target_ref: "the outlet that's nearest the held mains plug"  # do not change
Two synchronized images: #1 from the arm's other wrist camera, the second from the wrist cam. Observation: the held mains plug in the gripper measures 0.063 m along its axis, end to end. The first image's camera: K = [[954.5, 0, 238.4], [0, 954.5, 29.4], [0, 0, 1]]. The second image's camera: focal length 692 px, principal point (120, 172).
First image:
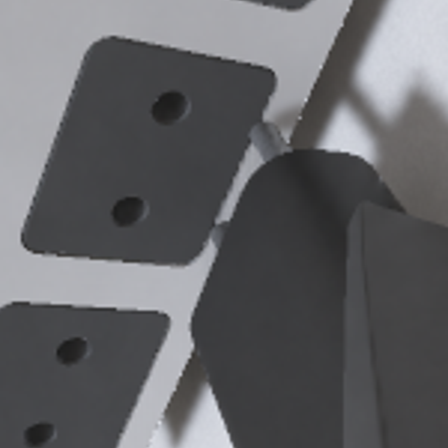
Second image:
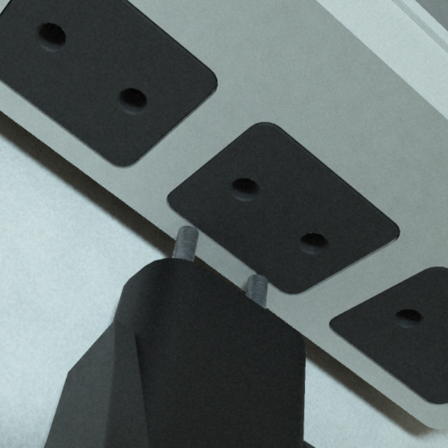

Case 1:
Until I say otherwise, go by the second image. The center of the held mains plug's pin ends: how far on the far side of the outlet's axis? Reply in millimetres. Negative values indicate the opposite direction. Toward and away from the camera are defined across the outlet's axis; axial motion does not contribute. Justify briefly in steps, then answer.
The second image: tip at (223, 256), outlet at (279, 217)
The first image: tip at (241, 181), outlet at (150, 161)
Let g be the gap along the axis, d the offset away from the second image's camera, and s the offset to the right in the second image
s ≈ -10.2 mm
In the second image it looks 9.2 mm out along the axis: 0.66 g + 0.75 d + 0.04 s = 9.2
In the first image it looks 11.9 mm across the axis (right is positive): 1.0 d - 0.02 s = 11.9
Solving: g = 1.3 mm, d = 11.7 mm
Answer: 11.7

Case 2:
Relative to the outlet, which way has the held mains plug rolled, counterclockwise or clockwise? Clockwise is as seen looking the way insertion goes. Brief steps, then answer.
Across its tip, its midline runs from (181, 226) to (265, 284)
Matched to the outlet, that would run from (182, 225) to (263, 285)
So it's rolled about 2° counterclockwise
Answer: Counterclockwise
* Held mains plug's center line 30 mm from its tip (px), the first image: (315, 317)
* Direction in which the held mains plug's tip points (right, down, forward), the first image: [-0.32, -0.46, 0.83]
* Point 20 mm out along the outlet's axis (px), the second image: (273, 291)
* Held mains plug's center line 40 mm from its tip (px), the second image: (197, 423)
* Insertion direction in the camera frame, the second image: [0.23, -0.61, 0.76]
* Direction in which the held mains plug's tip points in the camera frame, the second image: [0.23, -0.61, 0.76]
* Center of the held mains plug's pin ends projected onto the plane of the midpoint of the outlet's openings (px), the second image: (224, 251)
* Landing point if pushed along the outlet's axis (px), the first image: (239, 177)
